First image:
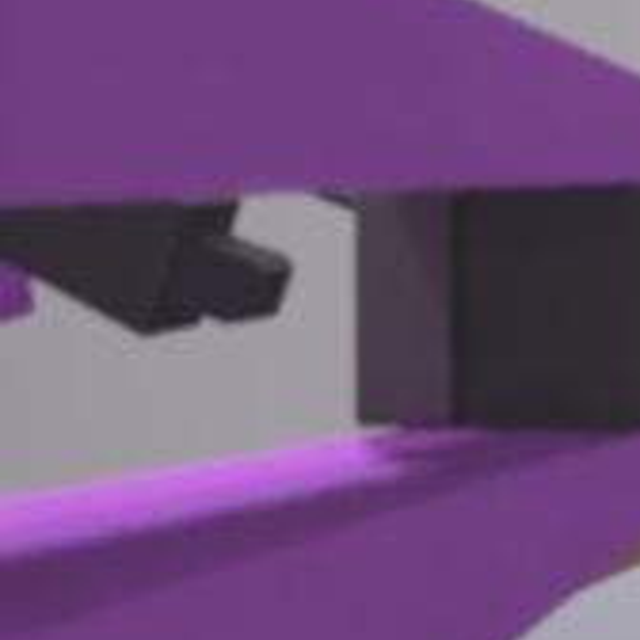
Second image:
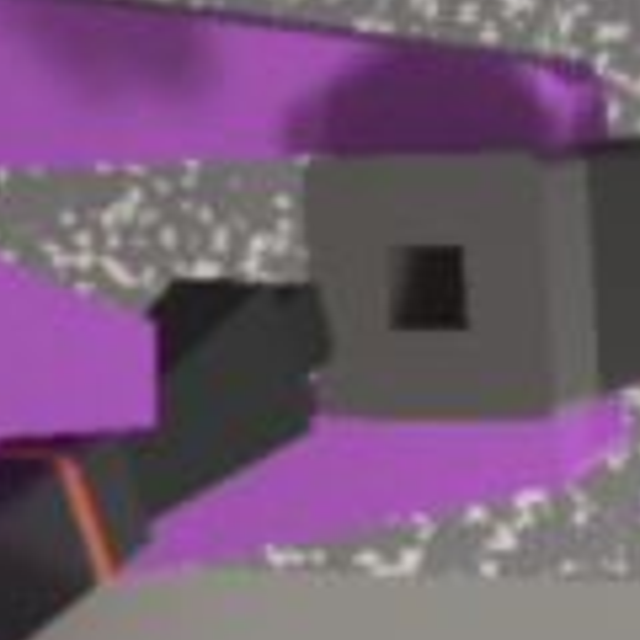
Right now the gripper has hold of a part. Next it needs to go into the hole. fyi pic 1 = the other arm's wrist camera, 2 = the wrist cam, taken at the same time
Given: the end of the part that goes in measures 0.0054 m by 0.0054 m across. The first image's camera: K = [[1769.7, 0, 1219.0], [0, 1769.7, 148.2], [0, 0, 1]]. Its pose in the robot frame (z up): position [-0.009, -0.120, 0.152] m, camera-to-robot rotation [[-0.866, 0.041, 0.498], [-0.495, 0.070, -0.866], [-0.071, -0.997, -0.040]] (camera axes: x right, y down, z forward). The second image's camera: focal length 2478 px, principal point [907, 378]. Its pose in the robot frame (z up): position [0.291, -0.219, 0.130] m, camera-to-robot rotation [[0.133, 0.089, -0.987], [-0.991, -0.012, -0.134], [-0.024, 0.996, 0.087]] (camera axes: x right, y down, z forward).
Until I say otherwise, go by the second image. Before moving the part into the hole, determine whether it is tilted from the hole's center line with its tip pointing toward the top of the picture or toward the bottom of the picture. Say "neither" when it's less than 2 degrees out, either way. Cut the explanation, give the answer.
up
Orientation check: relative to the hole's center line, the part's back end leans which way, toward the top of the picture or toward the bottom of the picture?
down
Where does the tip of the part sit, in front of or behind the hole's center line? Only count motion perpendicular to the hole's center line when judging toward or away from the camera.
behind
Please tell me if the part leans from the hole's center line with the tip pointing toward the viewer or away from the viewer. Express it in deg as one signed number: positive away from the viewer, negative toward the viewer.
-9.7
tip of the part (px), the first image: [273, 294]
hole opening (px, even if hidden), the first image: [422, 295]
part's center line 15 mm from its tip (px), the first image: [89, 229]
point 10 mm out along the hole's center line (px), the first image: [302, 294]
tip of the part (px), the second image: [299, 310]
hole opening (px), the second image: [426, 288]
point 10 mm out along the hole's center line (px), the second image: [355, 305]
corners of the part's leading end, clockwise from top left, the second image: [266, 282], [317, 283], [332, 338], [282, 336]
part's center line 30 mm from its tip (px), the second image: [8, 545]
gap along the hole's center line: 10 mm
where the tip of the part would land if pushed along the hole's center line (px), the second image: [370, 294]
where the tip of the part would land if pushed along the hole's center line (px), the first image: [391, 295]
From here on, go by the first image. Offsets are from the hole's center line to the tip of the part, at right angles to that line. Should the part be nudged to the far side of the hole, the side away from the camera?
Yes
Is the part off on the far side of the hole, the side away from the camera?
No
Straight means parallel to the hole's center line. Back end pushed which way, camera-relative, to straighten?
Away from the camera.
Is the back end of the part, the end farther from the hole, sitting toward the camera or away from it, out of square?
Toward the camera
